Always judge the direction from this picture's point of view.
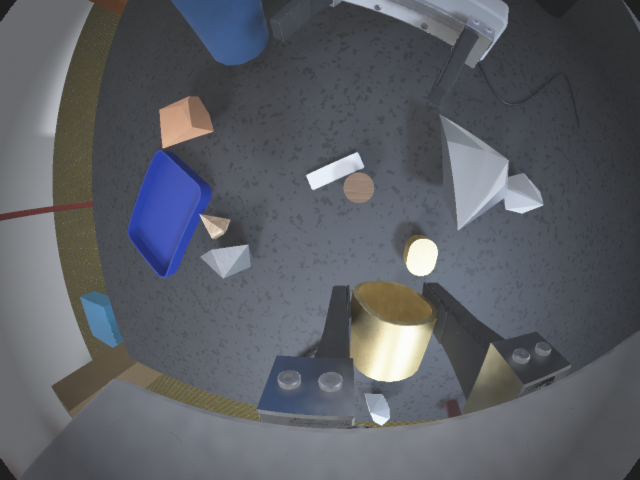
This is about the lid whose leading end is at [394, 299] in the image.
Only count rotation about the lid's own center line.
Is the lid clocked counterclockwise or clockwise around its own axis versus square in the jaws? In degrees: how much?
counterclockwise, 19°
